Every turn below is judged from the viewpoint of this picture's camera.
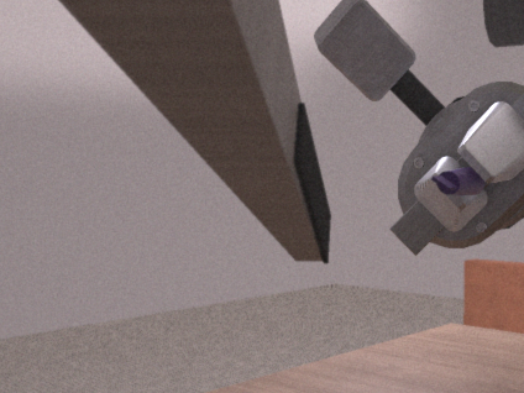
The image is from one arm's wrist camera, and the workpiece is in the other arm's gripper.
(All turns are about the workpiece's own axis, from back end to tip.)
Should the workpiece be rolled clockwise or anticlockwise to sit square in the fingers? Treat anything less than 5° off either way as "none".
clockwise
